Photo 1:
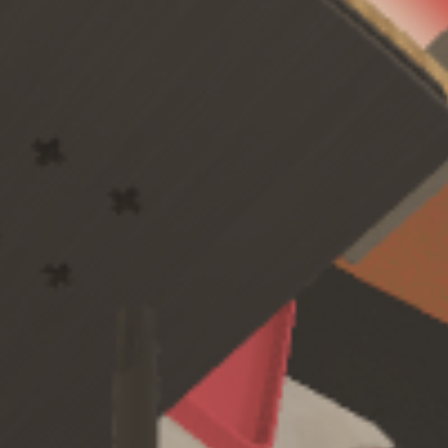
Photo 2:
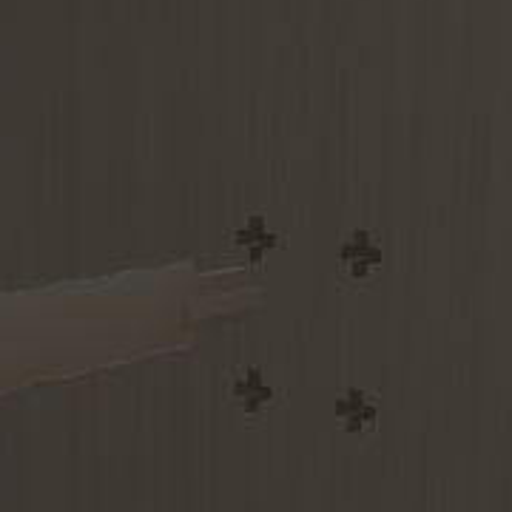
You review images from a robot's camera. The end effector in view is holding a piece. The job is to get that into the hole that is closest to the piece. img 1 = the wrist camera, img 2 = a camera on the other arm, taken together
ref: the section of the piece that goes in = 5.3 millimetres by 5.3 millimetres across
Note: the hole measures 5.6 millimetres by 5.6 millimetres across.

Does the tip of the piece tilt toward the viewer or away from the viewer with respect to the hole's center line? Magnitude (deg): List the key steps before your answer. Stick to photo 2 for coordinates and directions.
If it were straight, the piece would be seen about 37° from end-on
It's seen about 36° from end-on
Its rear end leans 37 - 36 = 1° toward the viewer, so its tip points away from the viewer
Answer: away, 1 degree

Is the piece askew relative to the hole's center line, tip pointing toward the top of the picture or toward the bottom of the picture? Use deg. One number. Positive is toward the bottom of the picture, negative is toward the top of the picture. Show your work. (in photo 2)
Tip at (244, 292)
30 mm back along its center line: (43, 334)
If it were straight, that would be at (43, 343)
The difference has a component of 8.2 px toward the top of the picture
At about 11.69 px/mm, that's 8.2 / 11.69 = 0.7 mm
Its rear end leans asin(0.7 / 30) = 1° that way, so its tip points toward the bottom of the picture
Answer: 1

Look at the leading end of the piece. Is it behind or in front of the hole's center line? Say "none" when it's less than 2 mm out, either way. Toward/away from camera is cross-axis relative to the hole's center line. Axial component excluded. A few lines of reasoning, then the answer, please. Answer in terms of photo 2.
Photo 2: tip at (244, 292), hole at (360, 255)
Photo 1: tip at (137, 317), hole at (125, 201)
Let g be the gap along the axis, d the offset away from photo 2's camera, and s the offset downward in photo 2
s ≈ 1.0 mm
In photo 2 it looks 12.3 mm out along the axis: 0.54 g + 0.84 d = 12.3
In photo 1 it looks 16.1 mm out along the axis: 0.53 g - 0.22 d + 0.82 s = 16.1
Solving: g = 27.6 mm, d = -3.1 mm
Answer: in front

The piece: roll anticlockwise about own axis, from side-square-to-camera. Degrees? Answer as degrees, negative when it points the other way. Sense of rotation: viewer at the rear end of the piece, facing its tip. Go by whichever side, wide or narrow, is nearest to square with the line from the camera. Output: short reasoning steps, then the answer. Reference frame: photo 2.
Across its tip, its midline runs from (243, 318) to (245, 267)
Square to the camera, that would run from (250, 318) to (239, 267)
So it's rolled about 18° clockwise
Answer: -18
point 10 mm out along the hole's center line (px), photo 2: (313, 266)
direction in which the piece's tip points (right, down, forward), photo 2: [0.49, -0.20, 0.85]
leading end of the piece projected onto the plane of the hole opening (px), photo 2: (384, 257)
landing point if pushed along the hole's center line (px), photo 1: (141, 211)
